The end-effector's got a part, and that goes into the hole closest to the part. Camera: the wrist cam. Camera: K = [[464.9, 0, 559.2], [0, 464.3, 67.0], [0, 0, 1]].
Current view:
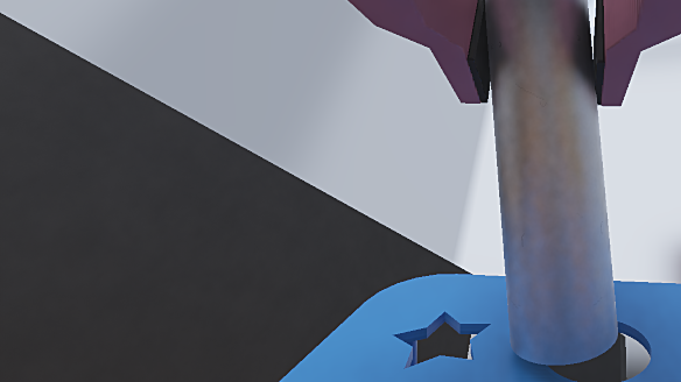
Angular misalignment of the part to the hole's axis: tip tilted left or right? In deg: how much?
4° right
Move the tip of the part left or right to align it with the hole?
right
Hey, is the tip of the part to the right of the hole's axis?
no
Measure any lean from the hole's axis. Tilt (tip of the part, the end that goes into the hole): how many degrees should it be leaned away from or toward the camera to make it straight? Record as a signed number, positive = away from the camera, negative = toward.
4°
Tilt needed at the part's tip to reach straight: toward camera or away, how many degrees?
Away, 4°
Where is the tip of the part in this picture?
(564, 334)
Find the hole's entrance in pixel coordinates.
(595, 347)
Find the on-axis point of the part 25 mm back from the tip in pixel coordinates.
(554, 220)
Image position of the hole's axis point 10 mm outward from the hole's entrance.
(595, 302)
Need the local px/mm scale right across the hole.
4.5
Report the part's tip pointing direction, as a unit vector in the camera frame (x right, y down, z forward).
[0.09, 0.99, -0.07]
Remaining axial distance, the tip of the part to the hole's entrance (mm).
2.8 mm
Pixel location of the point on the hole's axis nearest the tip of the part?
(595, 334)
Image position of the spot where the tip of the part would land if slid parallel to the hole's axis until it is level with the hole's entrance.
(564, 346)
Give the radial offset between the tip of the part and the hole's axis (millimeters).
7.0
